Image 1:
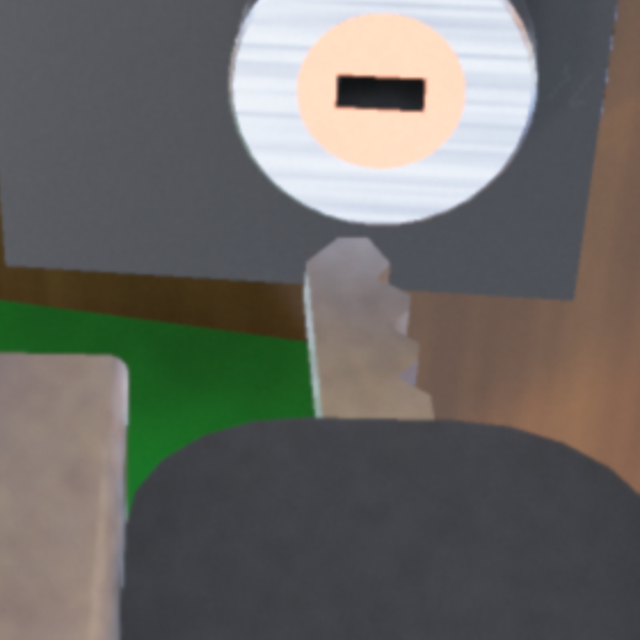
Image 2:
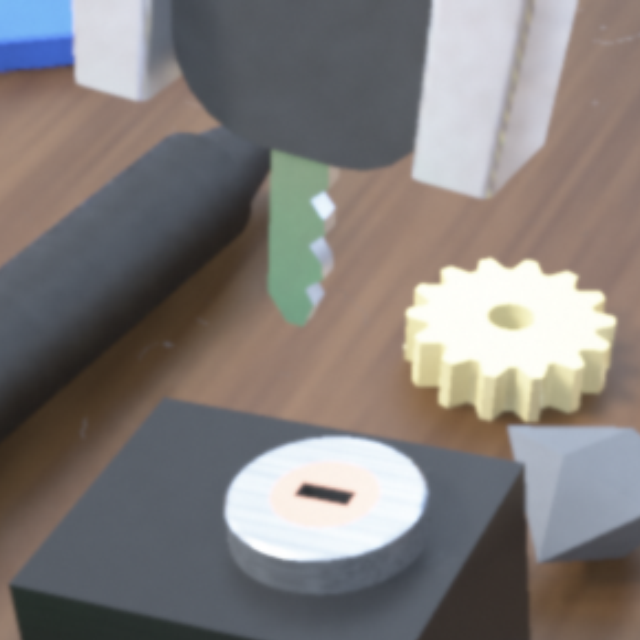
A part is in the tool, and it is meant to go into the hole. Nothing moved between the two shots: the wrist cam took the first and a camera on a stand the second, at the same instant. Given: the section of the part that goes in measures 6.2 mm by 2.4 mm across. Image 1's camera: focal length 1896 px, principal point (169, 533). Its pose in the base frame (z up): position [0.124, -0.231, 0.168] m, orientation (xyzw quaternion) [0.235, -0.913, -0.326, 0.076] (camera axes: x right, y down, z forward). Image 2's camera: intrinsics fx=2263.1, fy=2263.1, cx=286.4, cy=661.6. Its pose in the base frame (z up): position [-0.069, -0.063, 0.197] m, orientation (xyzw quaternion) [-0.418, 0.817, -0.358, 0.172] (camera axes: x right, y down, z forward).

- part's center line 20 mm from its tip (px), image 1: (377, 443)
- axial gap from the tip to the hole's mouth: 22.5 mm
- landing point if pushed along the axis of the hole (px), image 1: (370, 95)
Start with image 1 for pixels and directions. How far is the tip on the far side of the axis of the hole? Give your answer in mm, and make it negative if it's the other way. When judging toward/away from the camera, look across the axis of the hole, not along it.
0.3
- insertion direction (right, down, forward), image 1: [0.13, -0.63, 0.77]
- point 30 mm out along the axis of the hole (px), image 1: (356, 315)
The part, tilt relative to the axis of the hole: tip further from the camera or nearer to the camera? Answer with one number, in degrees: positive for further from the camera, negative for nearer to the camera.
0
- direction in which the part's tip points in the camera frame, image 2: [-0.02, 0.72, 0.69]
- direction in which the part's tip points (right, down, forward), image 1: [0.00, -0.64, 0.77]
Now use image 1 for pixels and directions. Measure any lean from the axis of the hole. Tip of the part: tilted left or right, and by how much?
Left by 8°
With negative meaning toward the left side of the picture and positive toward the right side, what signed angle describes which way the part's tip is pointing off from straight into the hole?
-8°
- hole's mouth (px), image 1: (380, 93)
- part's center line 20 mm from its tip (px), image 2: (305, 148)
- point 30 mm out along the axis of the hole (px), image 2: (300, 254)
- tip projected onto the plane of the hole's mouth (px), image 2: (318, 494)
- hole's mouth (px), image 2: (325, 494)
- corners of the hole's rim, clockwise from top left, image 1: (336, 73), (427, 78), (424, 112), (335, 107)
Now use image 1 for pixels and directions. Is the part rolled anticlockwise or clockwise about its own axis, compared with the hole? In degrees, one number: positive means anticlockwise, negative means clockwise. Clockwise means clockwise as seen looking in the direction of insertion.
-2
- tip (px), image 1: (351, 254)
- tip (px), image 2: (300, 318)
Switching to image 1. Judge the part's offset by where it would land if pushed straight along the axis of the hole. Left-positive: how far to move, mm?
-0.7 mm
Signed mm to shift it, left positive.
-0.7 mm
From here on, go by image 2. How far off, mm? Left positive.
0.7 mm
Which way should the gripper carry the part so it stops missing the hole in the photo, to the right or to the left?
It should carry it to the right.
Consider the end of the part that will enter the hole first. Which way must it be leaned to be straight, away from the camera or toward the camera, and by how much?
Toward the camera, 4°
